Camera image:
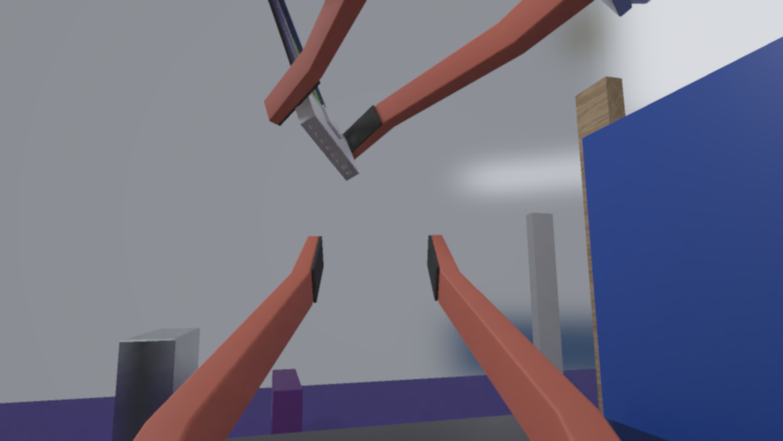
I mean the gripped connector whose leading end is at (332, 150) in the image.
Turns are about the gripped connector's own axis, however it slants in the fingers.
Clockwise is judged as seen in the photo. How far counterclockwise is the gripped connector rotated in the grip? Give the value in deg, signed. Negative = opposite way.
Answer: -18
